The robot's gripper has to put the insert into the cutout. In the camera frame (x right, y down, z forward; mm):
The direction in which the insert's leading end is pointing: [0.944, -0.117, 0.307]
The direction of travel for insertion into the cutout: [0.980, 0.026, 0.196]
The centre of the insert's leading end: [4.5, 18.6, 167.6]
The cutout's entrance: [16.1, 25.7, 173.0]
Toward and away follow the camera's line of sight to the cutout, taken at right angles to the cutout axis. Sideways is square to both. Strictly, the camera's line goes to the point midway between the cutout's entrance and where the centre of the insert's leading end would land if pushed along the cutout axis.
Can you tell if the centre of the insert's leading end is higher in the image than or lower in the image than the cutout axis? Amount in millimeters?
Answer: higher, 6.3 mm

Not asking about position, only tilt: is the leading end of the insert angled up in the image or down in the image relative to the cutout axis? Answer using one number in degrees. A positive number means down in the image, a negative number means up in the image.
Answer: -9

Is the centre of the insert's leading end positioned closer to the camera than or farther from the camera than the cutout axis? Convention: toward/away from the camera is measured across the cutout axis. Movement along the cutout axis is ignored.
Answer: closer

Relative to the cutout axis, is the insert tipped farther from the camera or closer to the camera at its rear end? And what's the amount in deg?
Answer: closer, 6 degrees
